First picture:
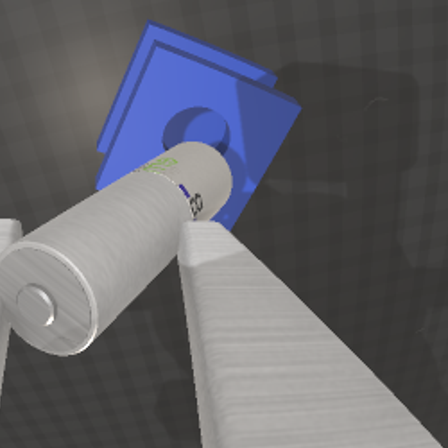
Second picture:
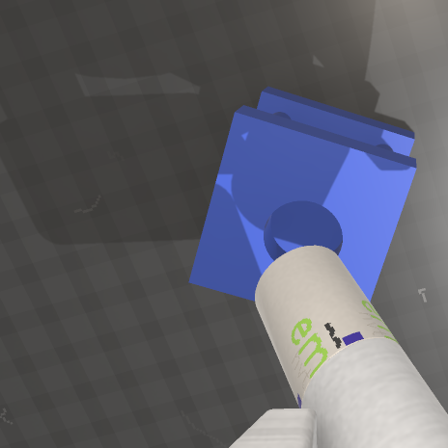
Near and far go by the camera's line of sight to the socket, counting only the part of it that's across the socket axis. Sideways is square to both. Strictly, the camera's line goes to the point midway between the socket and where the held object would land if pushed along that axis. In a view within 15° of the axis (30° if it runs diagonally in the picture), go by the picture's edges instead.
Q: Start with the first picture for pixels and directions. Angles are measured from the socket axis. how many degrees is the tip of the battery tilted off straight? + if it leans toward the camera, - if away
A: -21°
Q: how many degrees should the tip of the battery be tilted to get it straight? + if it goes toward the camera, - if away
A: +21°
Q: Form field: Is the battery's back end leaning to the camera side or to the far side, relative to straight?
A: The back end leans 21° to the camera side.
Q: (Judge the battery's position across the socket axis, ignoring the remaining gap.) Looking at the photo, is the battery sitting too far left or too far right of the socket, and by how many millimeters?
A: Too far left, 2.5 mm
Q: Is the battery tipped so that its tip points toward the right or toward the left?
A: Its tip points toward the right.
